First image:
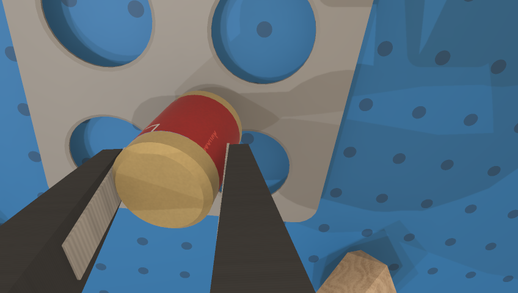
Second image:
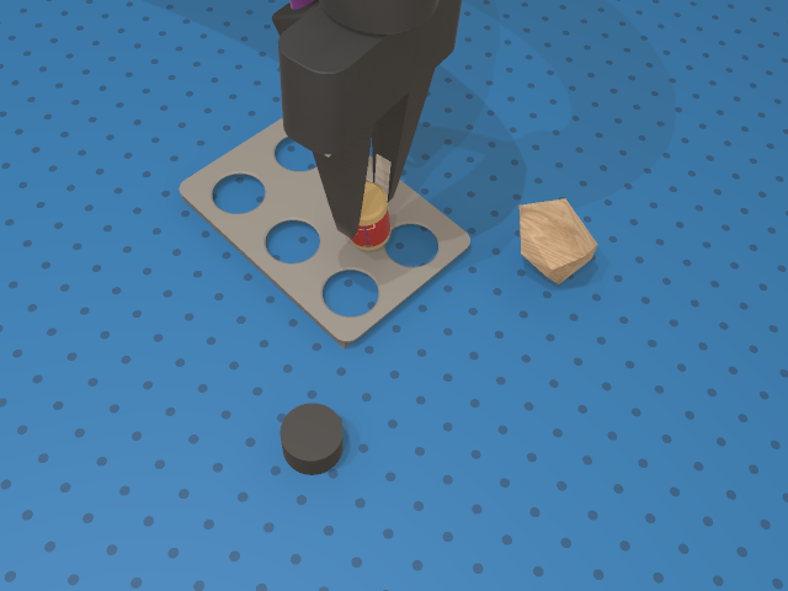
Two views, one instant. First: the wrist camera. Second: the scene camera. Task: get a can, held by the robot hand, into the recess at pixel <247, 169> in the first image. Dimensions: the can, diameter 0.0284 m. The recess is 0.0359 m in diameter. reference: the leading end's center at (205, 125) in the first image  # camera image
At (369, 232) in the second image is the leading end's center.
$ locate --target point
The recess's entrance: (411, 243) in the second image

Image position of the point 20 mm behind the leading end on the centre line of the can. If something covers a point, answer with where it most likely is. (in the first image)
(186, 152)
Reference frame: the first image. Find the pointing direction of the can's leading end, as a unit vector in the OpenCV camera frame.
[0.16, -0.49, 0.86]
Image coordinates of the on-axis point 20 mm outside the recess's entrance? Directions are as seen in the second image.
(413, 225)
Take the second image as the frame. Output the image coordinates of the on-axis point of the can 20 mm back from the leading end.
(366, 217)
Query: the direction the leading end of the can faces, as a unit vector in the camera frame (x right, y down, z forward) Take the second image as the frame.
[0.06, 0.43, 0.90]
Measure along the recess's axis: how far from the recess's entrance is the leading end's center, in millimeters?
6.4 mm
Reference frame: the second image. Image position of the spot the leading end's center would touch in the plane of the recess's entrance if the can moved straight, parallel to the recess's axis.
(369, 238)
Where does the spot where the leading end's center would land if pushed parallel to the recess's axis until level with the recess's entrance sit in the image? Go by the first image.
(207, 117)
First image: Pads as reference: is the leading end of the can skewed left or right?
right
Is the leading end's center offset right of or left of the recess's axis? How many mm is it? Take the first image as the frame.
18.7 mm left
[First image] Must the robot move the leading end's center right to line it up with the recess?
yes
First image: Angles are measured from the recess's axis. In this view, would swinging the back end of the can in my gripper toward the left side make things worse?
Yes
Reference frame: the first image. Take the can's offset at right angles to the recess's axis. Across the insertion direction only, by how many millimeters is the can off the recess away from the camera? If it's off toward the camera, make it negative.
-21.3 mm
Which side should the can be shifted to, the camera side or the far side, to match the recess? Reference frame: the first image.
The far side, 21.3 mm.
